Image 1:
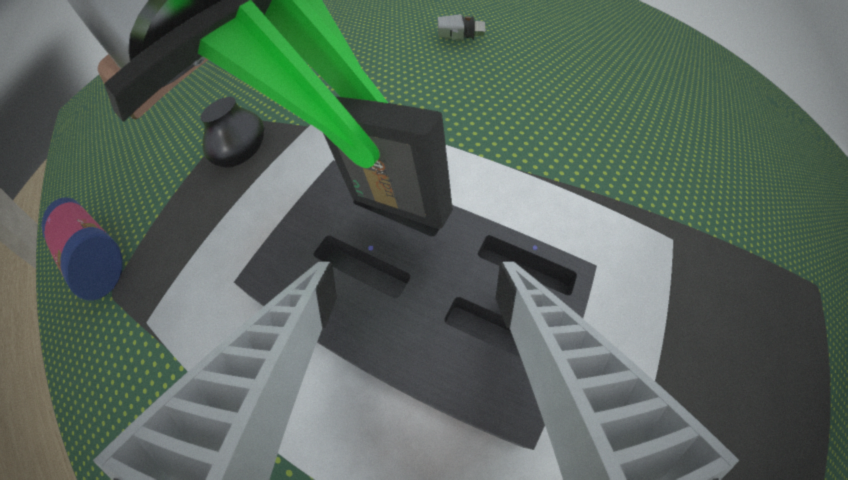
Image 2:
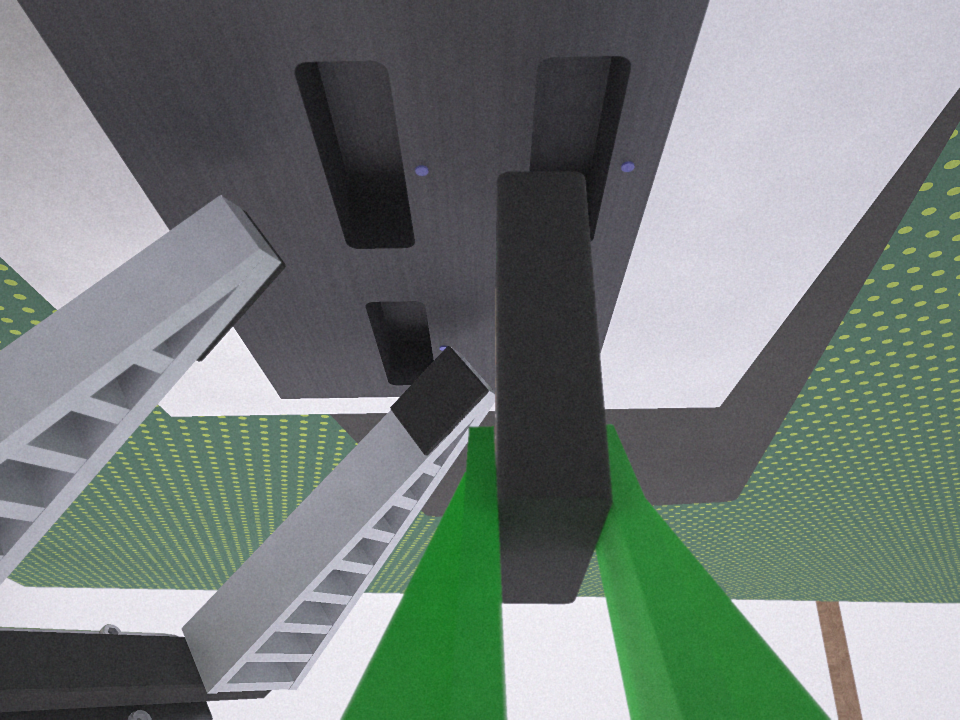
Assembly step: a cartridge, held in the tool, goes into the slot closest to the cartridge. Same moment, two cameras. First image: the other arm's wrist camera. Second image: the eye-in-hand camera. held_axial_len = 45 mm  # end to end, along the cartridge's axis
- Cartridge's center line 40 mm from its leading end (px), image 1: (376, 124)
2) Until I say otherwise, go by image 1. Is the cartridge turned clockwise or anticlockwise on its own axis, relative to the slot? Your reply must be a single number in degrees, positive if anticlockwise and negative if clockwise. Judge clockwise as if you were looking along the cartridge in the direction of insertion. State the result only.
0.0
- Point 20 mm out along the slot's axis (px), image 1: (393, 180)
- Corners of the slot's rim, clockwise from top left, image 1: (365, 184), (446, 217), (434, 238), (351, 202)
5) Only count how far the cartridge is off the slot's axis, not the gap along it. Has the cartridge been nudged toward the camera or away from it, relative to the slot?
Toward it
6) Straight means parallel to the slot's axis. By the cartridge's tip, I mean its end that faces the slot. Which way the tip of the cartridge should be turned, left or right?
It should be turned to the left.
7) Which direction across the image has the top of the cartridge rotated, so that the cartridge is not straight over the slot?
Left
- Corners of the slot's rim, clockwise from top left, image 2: (537, 57), (633, 55), (592, 244), (523, 246)
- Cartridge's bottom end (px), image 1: (400, 203)
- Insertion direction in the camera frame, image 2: [-0.01, -0.91, 0.42]
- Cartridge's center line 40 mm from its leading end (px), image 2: (542, 522)
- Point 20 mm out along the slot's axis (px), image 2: (578, 277)
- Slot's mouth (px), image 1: (397, 209)
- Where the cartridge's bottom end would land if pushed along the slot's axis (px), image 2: (529, 192)
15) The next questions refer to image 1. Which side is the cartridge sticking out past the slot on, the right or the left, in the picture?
right
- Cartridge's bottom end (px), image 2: (533, 272)
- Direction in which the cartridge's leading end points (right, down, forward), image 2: [0.01, -0.85, 0.52]
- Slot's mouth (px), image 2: (569, 166)
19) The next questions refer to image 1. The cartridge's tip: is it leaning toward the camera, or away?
toward
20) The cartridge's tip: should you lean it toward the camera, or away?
away
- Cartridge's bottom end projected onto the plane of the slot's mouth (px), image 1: (402, 224)
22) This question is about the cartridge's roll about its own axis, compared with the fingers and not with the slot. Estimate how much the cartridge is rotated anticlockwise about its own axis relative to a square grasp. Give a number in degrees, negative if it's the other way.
-0.1
